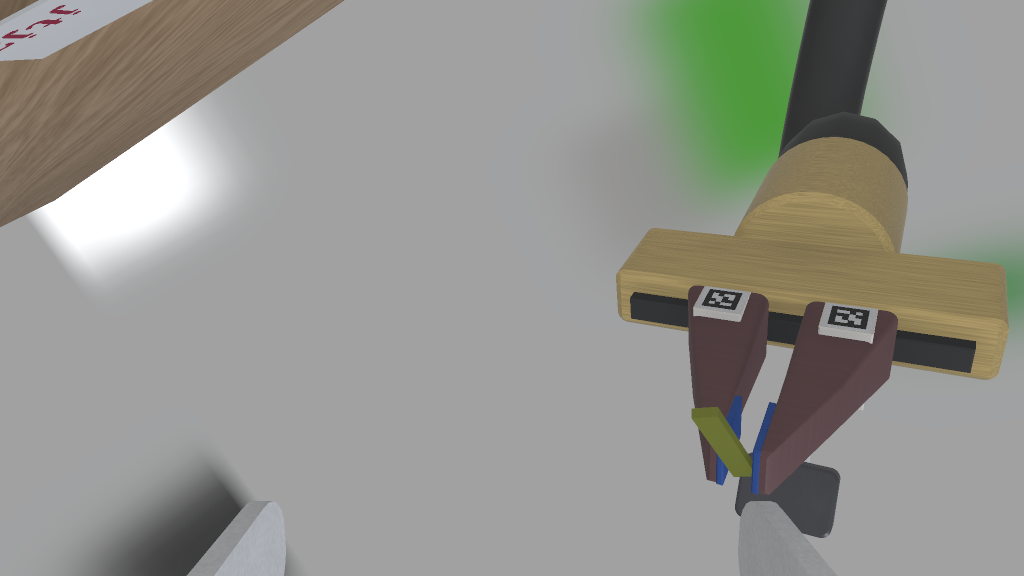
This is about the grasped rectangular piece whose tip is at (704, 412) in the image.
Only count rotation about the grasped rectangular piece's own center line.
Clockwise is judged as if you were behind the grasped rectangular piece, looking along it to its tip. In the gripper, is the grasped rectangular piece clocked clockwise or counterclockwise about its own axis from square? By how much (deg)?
13° clockwise
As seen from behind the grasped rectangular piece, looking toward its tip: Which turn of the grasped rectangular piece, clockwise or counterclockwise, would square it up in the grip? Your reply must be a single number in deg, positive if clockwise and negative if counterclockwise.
-13
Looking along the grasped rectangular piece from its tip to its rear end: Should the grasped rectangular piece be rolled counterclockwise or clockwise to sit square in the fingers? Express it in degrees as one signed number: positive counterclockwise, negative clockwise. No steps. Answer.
-13
